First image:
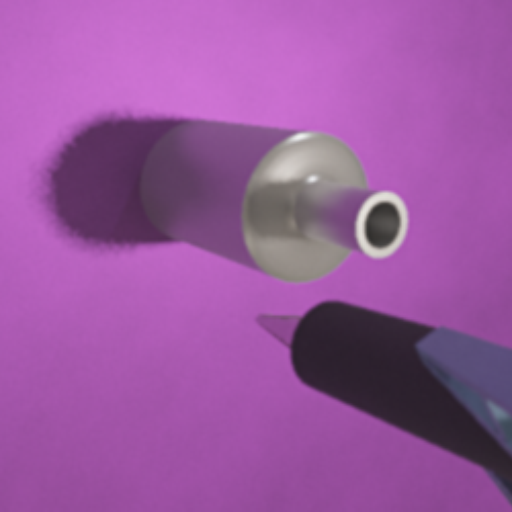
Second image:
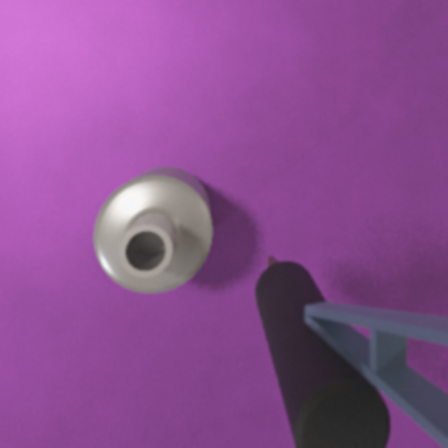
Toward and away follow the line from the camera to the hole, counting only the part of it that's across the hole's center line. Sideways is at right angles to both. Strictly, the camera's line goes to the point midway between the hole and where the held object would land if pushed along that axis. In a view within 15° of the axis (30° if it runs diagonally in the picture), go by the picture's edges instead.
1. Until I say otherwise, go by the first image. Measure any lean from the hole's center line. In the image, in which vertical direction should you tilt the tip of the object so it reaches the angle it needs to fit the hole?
Up
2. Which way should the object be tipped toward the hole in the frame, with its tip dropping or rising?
rising
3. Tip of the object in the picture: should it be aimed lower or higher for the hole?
higher
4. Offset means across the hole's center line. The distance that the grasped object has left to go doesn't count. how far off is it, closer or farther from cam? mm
closer, 23 mm
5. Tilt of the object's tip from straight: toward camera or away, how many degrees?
Away, 4.8°
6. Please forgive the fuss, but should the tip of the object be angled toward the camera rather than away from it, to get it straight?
Yes
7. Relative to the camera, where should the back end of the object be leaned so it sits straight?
Away from the camera
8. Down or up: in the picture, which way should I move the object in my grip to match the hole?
up
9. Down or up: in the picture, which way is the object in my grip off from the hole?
down
